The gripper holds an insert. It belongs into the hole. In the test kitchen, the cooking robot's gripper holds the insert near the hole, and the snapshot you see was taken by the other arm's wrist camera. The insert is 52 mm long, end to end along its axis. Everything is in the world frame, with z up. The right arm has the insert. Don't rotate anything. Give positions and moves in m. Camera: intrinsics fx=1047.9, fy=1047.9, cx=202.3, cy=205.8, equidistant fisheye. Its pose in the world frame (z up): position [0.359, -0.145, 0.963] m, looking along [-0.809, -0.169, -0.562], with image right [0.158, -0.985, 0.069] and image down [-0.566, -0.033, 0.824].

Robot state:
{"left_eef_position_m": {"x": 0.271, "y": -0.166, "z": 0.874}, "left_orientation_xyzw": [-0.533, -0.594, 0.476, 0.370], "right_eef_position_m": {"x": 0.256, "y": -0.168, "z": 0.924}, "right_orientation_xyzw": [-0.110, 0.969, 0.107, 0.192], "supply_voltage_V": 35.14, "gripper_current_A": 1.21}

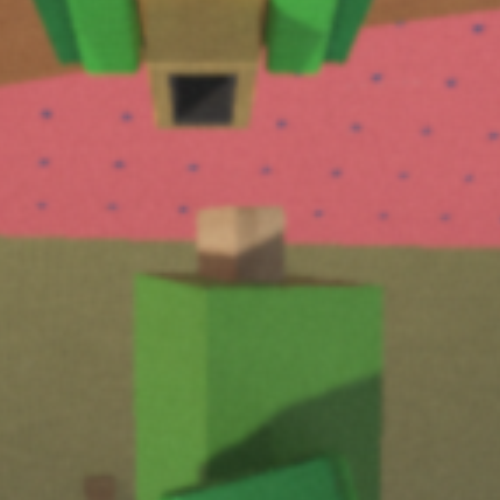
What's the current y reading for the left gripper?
-0.166 m
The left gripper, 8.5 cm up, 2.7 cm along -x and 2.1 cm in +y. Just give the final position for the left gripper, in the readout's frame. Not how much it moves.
{"x": 0.244, "y": -0.145, "z": 0.959}
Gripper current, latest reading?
1.21 A
